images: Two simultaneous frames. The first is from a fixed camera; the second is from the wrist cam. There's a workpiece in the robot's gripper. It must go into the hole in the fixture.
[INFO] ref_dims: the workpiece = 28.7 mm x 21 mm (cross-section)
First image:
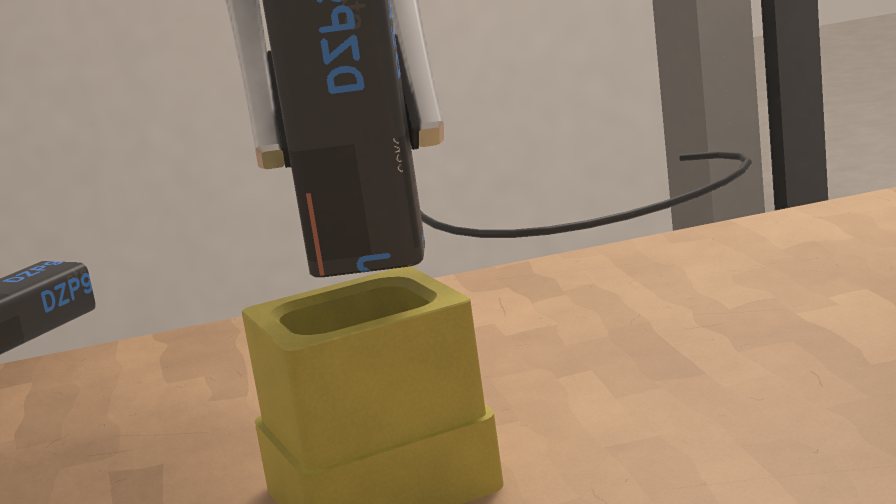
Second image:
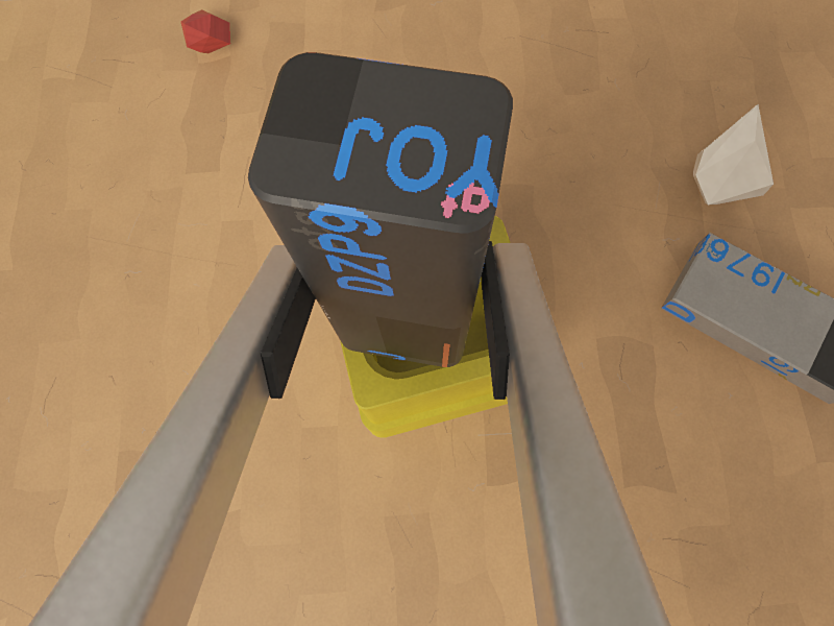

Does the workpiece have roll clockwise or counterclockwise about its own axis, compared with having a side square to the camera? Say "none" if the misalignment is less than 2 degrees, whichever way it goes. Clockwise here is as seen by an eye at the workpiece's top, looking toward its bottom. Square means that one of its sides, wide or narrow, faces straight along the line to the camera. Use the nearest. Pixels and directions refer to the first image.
Clockwise
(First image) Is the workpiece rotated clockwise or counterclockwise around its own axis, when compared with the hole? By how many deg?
Clockwise, 26 degrees
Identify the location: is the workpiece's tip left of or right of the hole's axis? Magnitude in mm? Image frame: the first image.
Right, 5.7 mm
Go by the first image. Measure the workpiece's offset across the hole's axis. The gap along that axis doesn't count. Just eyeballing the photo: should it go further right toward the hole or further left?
It should go further left.
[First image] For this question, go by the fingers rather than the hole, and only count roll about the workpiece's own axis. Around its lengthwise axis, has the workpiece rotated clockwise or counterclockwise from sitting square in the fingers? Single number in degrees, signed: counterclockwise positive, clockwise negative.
-10
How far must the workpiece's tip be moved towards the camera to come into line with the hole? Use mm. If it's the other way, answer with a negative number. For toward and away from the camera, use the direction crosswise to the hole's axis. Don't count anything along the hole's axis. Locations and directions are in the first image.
+5.4
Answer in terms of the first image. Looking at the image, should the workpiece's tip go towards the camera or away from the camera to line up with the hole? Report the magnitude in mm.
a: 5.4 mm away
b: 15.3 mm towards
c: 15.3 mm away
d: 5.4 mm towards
d
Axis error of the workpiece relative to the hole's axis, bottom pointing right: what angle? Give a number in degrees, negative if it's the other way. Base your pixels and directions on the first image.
0
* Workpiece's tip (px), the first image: [368, 260]
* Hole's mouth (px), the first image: [353, 304]
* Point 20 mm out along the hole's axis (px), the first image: [340, 228]
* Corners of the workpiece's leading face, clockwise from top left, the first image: [320, 256], [423, 243], [420, 265], [311, 278]
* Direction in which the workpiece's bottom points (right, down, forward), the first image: [0.13, 0.95, 0.28]
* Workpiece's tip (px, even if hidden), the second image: [406, 316]
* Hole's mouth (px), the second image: [432, 307]
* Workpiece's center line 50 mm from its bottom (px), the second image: [393, 218]
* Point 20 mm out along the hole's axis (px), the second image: [432, 278]
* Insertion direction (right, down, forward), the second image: [0.02, 0.30, 0.95]
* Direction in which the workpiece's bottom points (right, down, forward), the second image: [0.02, 0.30, 0.95]
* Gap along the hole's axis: 9.0 mm
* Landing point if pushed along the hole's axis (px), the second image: [408, 326]
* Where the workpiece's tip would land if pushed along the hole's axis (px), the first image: [374, 294]
